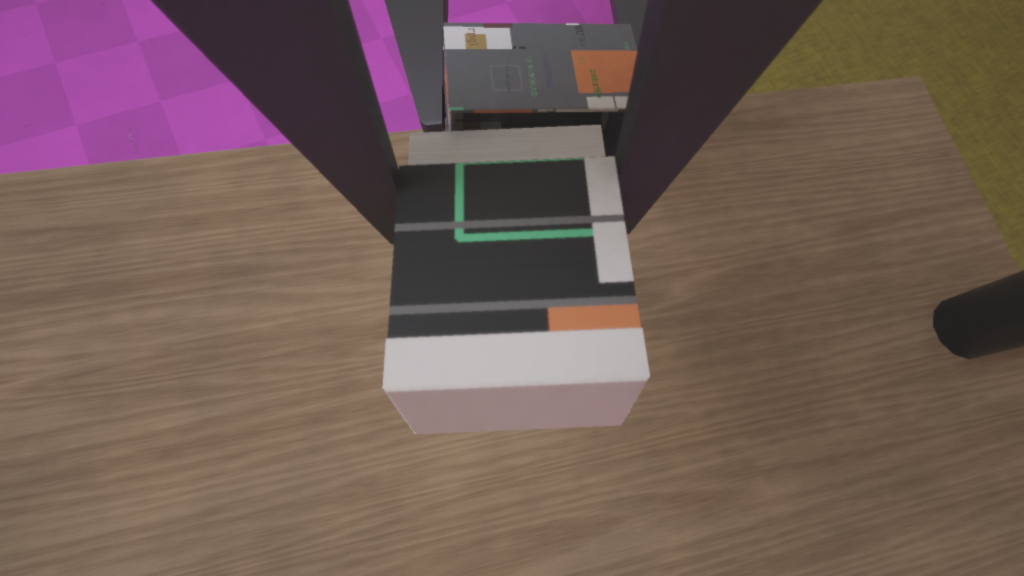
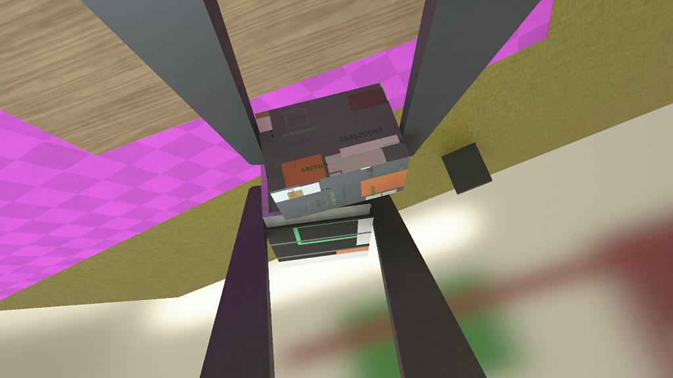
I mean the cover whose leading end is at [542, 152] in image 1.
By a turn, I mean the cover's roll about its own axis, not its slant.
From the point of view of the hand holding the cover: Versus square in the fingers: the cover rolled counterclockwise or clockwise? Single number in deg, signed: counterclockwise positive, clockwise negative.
+11

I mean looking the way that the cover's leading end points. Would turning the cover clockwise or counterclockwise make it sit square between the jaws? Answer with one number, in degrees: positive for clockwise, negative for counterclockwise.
+11

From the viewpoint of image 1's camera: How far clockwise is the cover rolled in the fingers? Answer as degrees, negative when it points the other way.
+11
